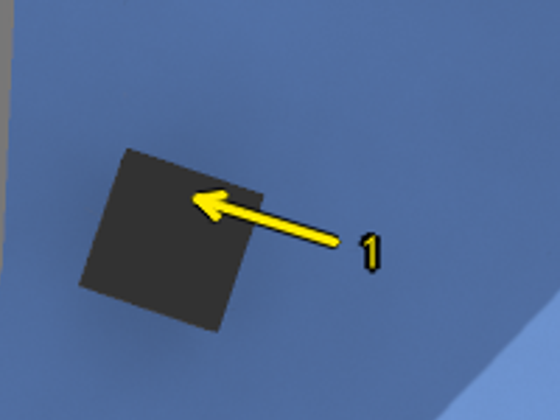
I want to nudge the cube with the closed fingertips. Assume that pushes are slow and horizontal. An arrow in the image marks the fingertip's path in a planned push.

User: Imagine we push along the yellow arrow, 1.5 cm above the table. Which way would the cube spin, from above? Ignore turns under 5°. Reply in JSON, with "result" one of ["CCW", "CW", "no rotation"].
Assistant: {"result": "CCW"}
